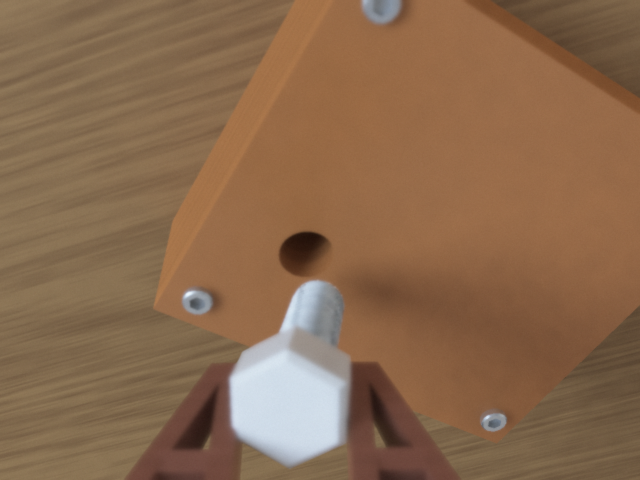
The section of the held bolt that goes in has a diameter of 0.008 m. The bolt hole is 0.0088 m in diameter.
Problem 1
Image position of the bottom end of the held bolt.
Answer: [318, 303]
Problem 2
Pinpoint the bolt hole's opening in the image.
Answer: [306, 254]
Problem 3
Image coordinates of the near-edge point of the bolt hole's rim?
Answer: [304, 231]
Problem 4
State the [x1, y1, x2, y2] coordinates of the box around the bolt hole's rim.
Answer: [278, 231, 333, 277]
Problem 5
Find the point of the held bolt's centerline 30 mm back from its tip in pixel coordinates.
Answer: [291, 401]
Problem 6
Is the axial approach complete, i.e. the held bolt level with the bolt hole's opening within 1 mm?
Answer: no
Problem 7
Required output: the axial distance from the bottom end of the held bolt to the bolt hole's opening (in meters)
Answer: 0.0081 m
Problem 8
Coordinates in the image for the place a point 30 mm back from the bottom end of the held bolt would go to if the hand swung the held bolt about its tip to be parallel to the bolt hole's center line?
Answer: [333, 465]
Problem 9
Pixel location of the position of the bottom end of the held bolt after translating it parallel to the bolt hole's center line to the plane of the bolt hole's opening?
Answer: [315, 272]
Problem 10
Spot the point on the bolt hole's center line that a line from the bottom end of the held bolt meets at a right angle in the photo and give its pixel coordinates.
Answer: [308, 285]
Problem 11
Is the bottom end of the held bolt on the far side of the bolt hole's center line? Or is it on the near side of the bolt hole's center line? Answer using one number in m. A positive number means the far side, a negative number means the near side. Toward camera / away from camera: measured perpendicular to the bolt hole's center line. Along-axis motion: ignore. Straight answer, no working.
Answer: 0.0036
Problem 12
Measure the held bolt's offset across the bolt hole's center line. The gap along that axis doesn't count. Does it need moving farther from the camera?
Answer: No.
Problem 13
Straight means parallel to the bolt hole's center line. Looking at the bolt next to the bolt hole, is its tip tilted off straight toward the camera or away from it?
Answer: Its tip is tilted off away from the camera.
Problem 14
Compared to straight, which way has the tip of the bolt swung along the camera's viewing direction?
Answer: Away from the camera
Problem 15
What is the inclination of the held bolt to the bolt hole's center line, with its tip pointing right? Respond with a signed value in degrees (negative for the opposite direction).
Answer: 8
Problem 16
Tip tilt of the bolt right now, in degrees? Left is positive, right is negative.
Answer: -8°
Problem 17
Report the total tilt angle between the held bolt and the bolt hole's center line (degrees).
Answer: 20°
